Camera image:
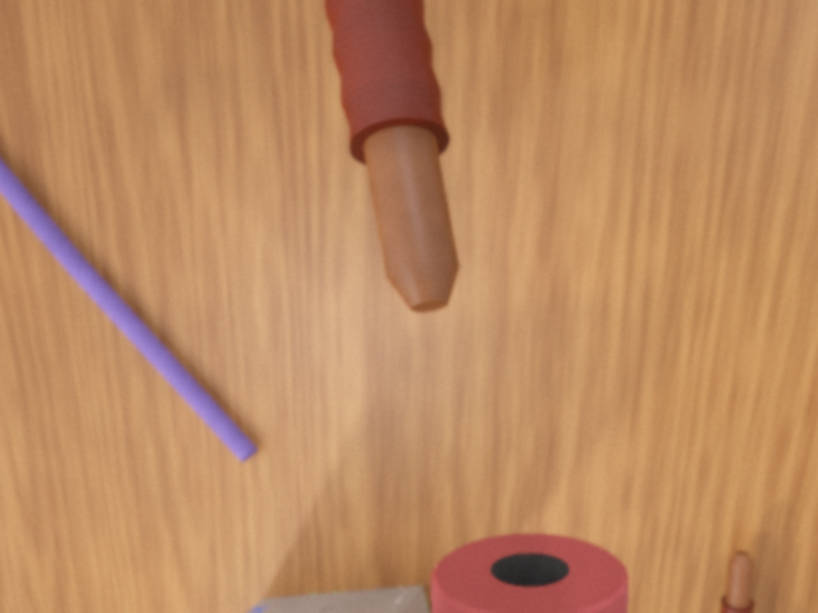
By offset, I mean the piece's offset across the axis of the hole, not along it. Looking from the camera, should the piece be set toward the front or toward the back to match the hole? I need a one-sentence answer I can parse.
It should be set toward the front.

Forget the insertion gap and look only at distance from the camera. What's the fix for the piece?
Move it toward the camera.

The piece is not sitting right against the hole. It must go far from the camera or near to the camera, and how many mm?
Near to the camera, by 6.8 mm.

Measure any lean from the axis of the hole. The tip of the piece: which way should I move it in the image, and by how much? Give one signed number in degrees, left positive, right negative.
9°

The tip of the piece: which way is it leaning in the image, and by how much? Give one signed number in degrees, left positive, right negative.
-9°

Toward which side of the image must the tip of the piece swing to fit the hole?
Left

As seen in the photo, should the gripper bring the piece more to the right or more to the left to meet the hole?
It should bring it more to the right.

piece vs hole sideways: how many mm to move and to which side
8.9 mm, right

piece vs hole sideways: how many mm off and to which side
8.9 mm, left

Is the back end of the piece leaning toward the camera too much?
No

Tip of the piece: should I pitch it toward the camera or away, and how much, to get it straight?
Away, 19°
